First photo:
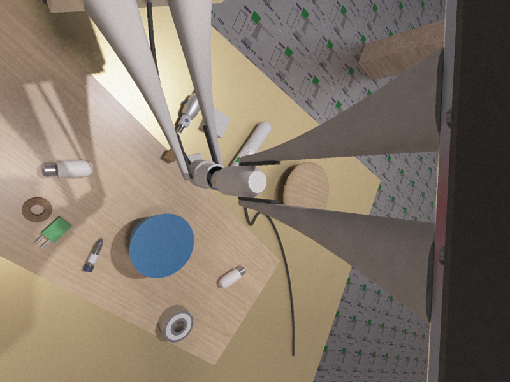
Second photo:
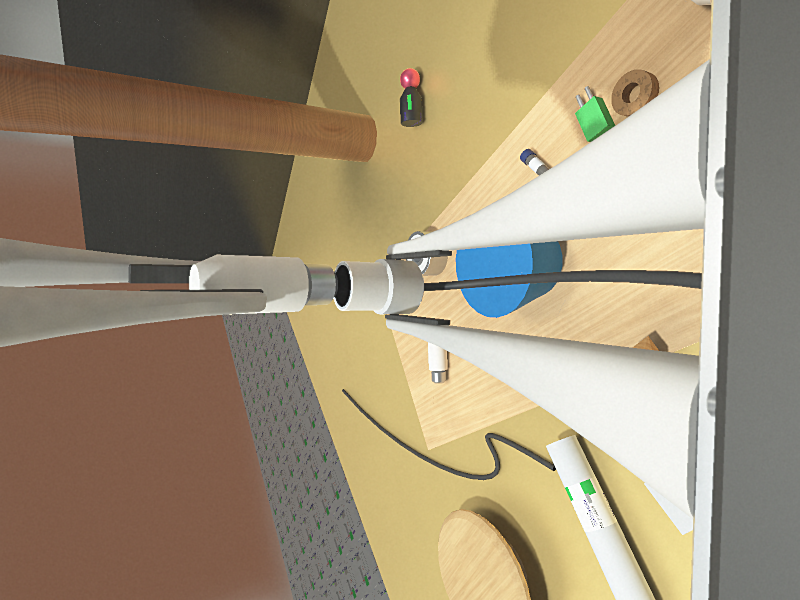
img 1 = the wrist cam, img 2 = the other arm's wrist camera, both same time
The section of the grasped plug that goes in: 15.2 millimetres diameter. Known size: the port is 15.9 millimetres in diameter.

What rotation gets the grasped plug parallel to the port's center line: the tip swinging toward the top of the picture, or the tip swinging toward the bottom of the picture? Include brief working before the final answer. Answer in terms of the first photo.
Tip at (219, 180)
30 mm back along its center line: (241, 181)
If it were straight, that would be at (241, 186)
The difference has a component of 5.0 px toward the top of the picture
At about 1.6 px/mm, that's 5.0 / 1.6 = 3.1 mm
Its tail end leans asin(3.1 / 30) = 6° that way, so its tip points toward the bottom of the picture
Answer: up
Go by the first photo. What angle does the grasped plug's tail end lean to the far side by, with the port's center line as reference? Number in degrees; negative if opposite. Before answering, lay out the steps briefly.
If it were straight, the grasped plug would be seen about 29° from end-on
It's seen about 27° from end-on
Its tail end leans 29 - 27 = 2° to the near side, so its tip points to the far side
Answer: -2
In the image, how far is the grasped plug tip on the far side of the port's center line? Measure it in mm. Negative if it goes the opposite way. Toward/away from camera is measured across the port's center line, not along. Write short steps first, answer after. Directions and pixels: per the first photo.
The first photo: tip at (219, 180), port at (216, 177)
The second photo: tip at (331, 284), port at (342, 285)
Let g be the gap along the axis, d the offset away from the first photo's camera, and s the offset downward in the first photo
s ≈ 1.9 mm
In the first photo it looks 2.4 mm out along the axis: 0.47 g + 0.88 d - 0.01 s = 2.4
In the second photo it looks 4.2 mm out along the axis: 0.91 g + 0.22 d + 0.34 s = 4.2
Solving: g = 3.7 mm, d = 0.8 mm
Answer: 0.8
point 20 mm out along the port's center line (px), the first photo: (230, 180)
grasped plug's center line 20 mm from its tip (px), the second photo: (280, 284)
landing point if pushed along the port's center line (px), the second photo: (340, 284)
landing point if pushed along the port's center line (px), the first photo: (217, 180)
